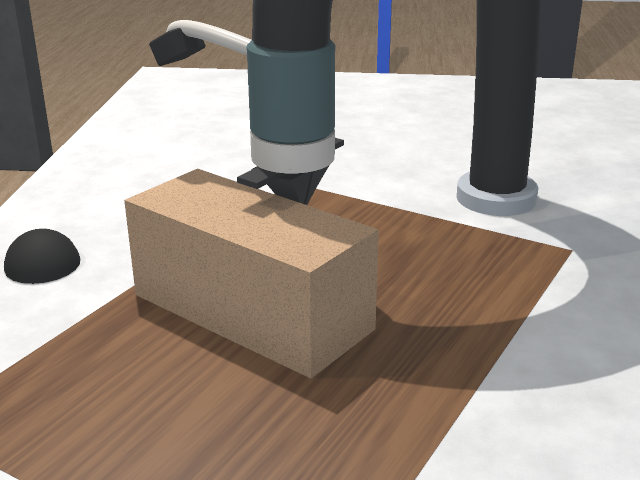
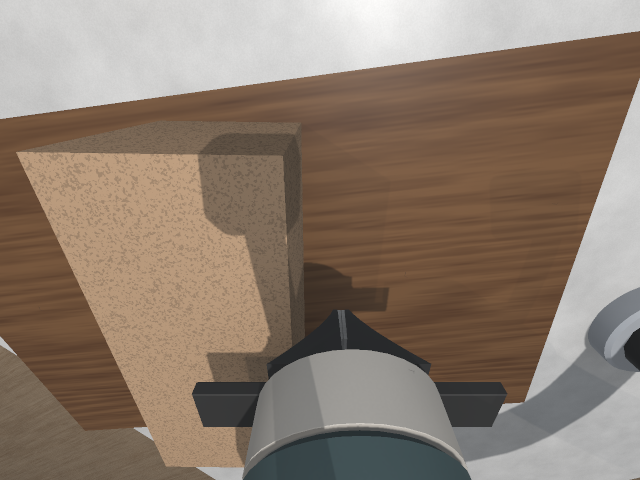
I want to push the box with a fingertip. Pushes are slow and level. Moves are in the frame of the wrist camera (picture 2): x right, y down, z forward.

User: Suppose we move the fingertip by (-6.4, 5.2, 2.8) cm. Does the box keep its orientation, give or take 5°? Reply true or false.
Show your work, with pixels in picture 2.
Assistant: The push goes from (340, 320) to (242, 386).
In picture 2, it goes mostly left.
The center of mass is at (231, 300). Projected to the push's height, it's at (220, 327).
The push's line passes below the center of mass.
Pushing left, below the center of mass, turns it clockwise.
Answer: false

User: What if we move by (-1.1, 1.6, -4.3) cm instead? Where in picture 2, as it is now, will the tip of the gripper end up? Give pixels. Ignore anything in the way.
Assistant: (322, 388)

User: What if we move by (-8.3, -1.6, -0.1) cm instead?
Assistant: (195, 292)
